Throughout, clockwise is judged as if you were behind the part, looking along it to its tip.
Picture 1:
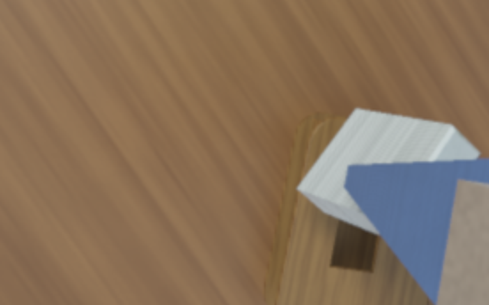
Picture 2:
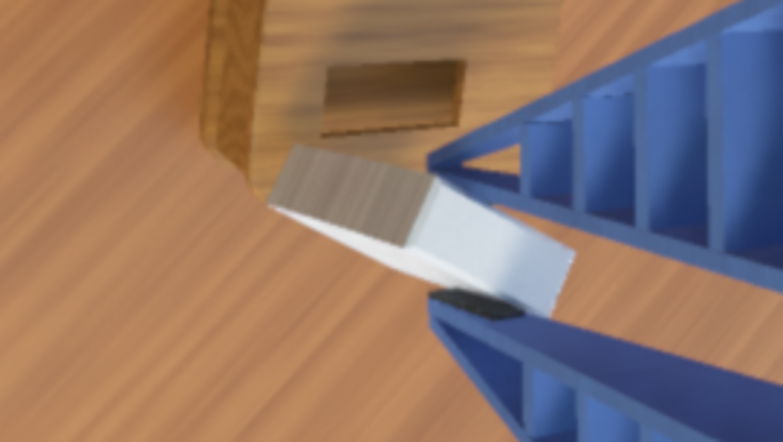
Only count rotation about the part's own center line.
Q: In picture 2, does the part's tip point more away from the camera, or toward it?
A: away

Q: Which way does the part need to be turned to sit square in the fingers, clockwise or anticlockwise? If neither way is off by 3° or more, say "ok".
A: anticlockwise
